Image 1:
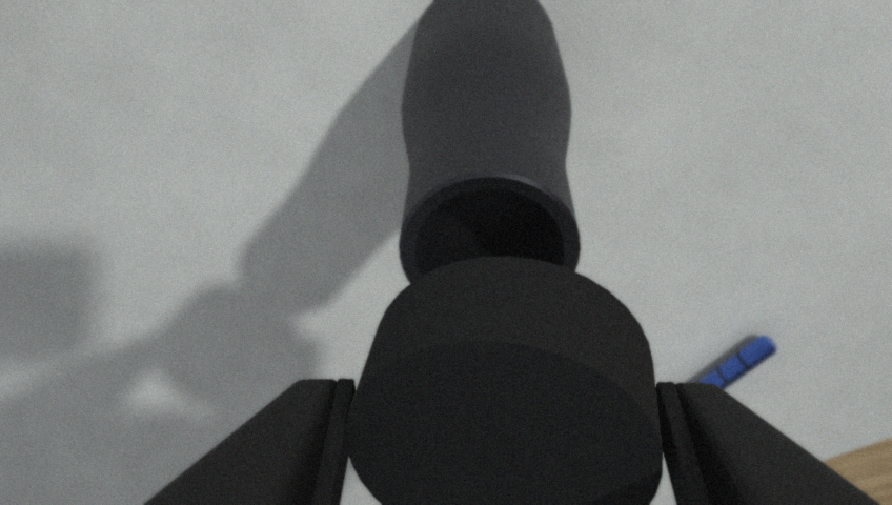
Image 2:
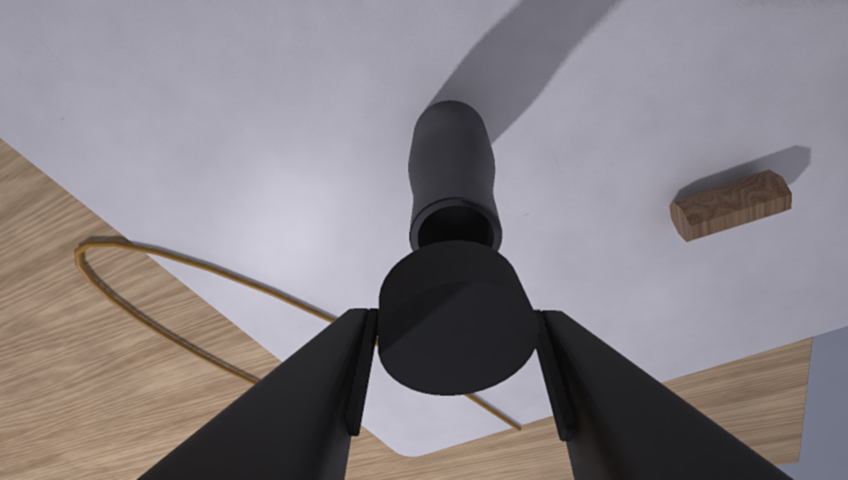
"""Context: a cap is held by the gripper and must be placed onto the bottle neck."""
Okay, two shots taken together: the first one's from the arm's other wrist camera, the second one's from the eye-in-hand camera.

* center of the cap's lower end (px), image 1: (510, 367)
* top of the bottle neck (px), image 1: (489, 254)
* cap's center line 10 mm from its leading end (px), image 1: (502, 433)
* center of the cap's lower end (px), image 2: (449, 299)
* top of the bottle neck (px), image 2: (455, 239)
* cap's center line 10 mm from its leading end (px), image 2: (456, 331)
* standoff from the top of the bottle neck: 24 mm
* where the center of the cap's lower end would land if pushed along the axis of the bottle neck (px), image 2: (447, 240)
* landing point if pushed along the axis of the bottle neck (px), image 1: (504, 251)
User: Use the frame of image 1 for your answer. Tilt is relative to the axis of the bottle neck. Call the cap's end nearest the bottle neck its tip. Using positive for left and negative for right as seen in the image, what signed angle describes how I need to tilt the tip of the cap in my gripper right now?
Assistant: 7°
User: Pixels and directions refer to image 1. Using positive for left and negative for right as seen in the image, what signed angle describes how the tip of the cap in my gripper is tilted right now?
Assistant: -7°
